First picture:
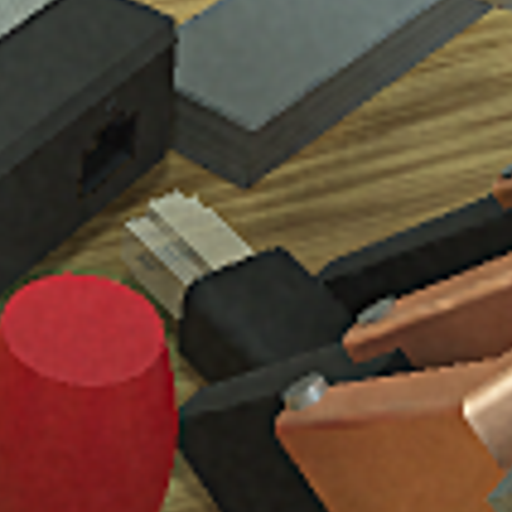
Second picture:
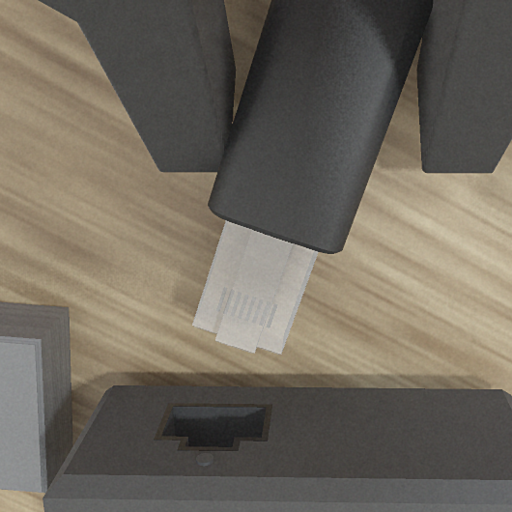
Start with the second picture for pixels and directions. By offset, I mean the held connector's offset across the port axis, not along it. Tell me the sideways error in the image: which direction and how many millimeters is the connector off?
Right, 3 mm
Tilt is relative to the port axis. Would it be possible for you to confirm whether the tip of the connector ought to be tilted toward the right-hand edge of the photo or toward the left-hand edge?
It ought to be tilted toward the right-hand edge.
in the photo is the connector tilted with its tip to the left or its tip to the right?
left
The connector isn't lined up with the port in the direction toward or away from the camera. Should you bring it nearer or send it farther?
Nearer
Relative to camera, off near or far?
Far
